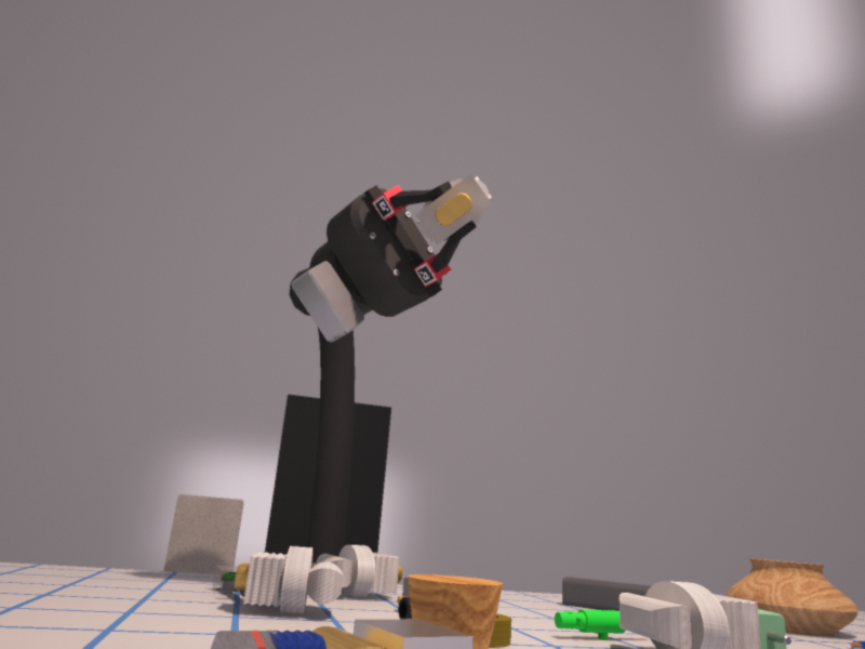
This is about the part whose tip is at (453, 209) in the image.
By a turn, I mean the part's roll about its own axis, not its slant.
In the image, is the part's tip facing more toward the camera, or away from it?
Toward

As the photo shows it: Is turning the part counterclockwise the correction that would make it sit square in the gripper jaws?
No
